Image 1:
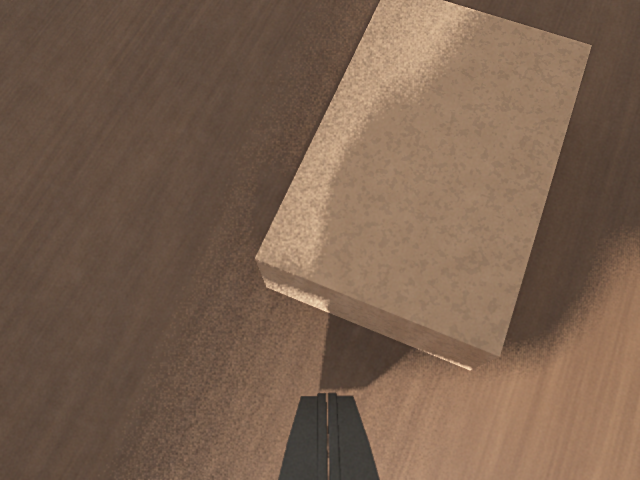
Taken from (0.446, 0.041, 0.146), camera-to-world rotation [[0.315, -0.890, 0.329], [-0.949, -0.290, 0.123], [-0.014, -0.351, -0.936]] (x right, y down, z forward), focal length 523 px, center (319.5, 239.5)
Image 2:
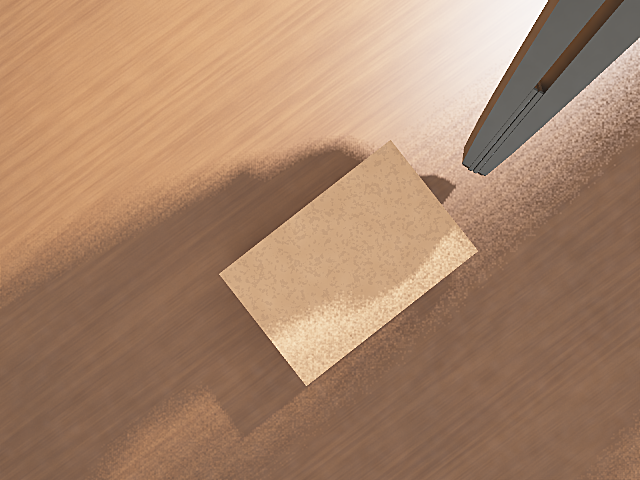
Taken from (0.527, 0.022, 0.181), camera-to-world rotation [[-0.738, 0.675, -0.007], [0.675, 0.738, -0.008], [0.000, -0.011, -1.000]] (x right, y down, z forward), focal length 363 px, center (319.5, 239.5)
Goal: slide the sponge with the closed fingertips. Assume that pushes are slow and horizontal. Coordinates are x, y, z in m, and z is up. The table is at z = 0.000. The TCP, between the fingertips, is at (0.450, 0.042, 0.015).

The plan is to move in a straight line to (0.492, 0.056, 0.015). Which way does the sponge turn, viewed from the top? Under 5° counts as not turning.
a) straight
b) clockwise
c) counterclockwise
b
